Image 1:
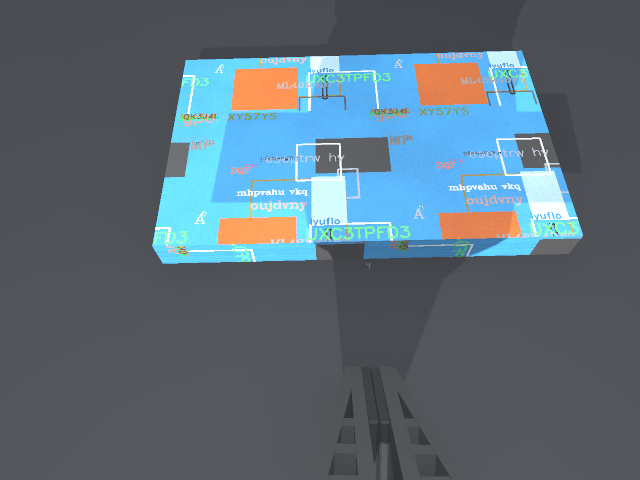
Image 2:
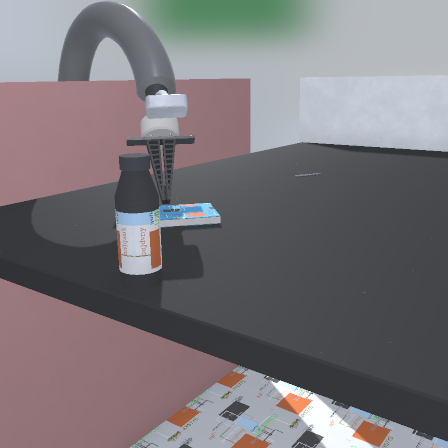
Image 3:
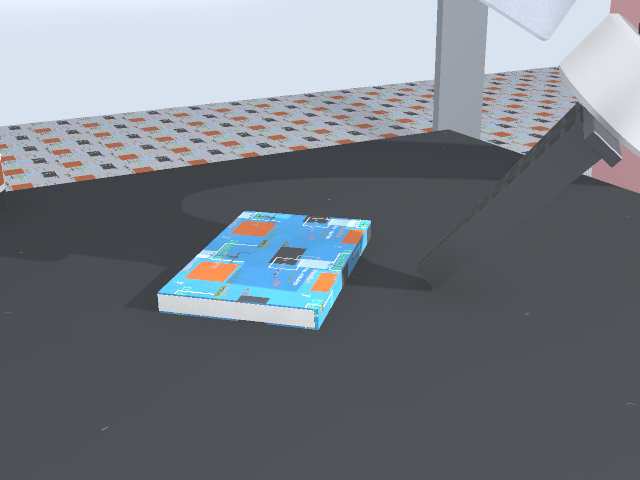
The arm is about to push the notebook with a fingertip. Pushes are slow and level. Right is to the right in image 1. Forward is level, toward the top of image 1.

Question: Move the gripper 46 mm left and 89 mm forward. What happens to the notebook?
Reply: It slides, and turns clockwise by about 30° (seen from above).

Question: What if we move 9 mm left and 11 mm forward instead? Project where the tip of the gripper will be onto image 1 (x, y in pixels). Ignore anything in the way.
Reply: (337, 355)

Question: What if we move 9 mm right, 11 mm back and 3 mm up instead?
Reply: (407, 432)
